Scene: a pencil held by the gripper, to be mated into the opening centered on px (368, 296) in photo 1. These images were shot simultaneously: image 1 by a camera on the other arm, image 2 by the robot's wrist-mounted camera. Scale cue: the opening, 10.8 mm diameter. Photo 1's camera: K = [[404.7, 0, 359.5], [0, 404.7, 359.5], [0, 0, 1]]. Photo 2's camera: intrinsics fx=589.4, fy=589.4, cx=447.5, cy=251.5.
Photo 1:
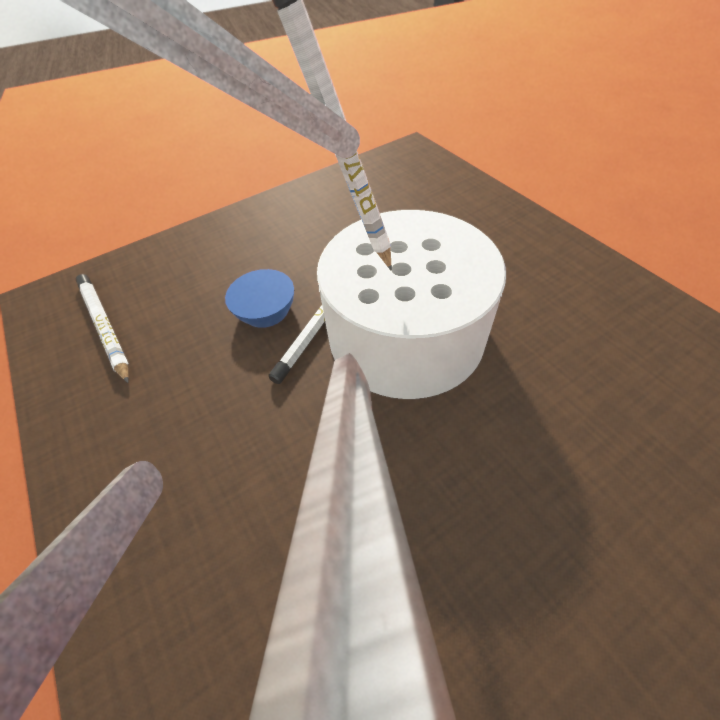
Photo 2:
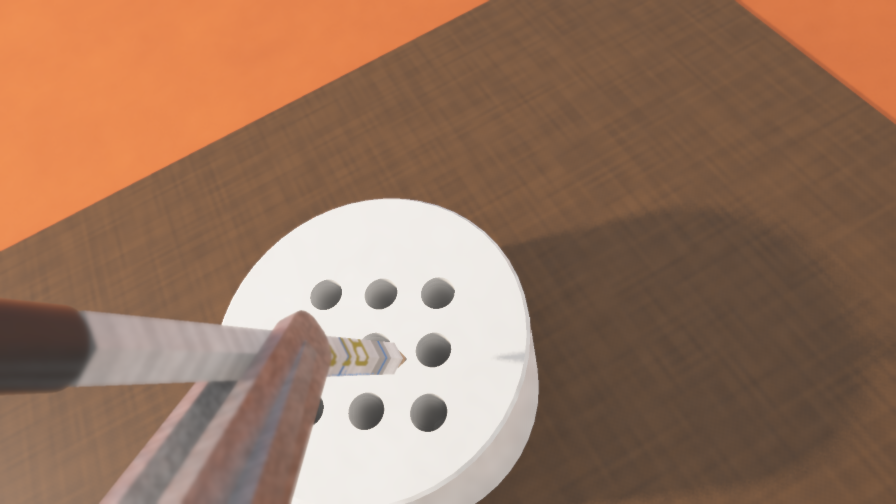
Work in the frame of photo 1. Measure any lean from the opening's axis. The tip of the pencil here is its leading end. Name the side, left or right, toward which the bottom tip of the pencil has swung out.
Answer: right
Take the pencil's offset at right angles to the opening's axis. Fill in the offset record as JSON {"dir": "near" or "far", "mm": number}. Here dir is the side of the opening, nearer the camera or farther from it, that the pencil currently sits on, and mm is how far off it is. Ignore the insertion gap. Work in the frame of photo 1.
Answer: {"dir": "far", "mm": 5.6}
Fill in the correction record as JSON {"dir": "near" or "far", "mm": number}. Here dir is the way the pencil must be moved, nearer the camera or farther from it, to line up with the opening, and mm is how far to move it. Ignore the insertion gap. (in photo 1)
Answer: {"dir": "near", "mm": 5.6}
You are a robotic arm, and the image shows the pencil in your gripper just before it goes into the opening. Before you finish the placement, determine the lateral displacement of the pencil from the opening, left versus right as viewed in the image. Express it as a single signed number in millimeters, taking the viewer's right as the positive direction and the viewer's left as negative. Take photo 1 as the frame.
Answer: +11.5 mm
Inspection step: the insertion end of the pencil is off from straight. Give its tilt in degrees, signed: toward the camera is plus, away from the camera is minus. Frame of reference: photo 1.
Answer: 5°
